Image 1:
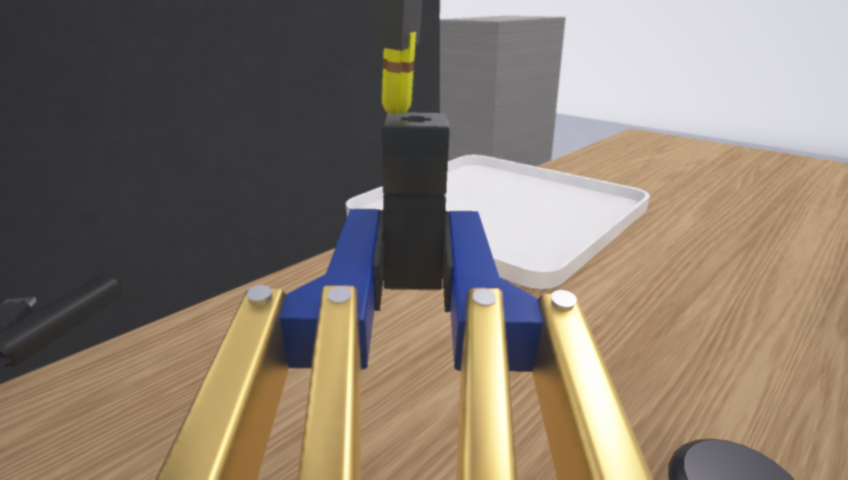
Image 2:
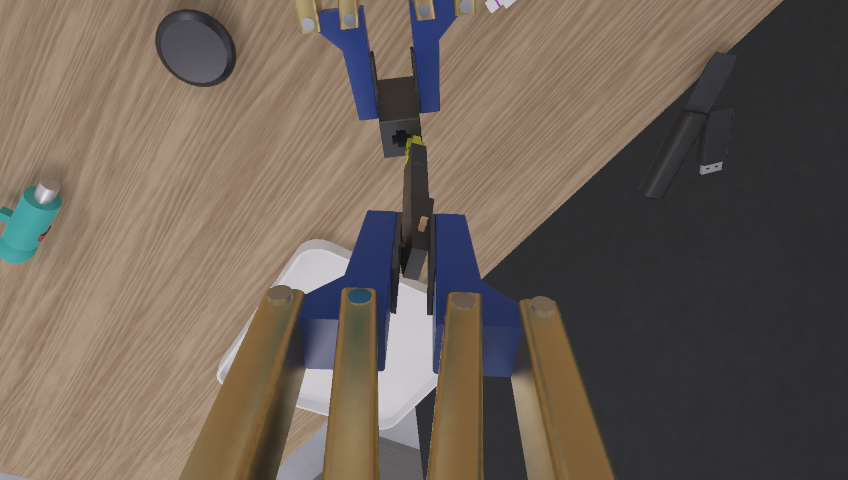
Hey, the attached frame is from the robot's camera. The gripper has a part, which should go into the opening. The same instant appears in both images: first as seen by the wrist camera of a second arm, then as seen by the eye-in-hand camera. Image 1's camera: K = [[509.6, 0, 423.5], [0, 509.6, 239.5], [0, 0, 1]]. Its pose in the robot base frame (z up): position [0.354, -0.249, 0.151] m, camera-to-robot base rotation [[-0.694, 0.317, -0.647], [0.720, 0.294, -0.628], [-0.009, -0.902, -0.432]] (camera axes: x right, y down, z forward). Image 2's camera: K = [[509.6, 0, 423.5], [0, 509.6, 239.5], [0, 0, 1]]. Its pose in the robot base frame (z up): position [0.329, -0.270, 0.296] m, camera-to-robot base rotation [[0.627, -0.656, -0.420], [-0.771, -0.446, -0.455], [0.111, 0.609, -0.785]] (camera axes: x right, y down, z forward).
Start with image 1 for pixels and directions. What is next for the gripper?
Tilt the part's back end 3.0 deg left and 5.6 deg away from the camera, pivoting on its tip. Turn it 20.6 deg counterclockwise, as seen from its back end. Shift the part 4.7 mm right and 1.3 mm toward the camera. Then push it straight in.
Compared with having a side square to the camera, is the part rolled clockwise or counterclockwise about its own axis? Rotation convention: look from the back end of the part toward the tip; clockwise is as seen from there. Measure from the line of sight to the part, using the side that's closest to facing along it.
Clockwise
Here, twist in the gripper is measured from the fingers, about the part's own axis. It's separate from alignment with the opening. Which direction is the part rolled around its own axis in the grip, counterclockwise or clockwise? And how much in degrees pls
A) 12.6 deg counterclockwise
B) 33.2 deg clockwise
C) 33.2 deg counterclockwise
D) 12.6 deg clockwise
D
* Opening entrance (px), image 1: (416, 118)
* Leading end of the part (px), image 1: (396, 112)
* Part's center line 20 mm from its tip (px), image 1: (400, 19)
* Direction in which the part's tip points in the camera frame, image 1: [-0.08, 0.85, 0.51]
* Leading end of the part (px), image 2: (415, 141)
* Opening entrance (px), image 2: (401, 138)
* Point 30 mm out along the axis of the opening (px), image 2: (405, 181)
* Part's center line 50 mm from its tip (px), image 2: (415, 208)
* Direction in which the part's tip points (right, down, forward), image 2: [-0.01, -0.54, 0.84]
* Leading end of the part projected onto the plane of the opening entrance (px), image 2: (414, 140)
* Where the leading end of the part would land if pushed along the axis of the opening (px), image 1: (396, 117)
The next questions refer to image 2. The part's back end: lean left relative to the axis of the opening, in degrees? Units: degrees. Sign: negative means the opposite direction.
3.1
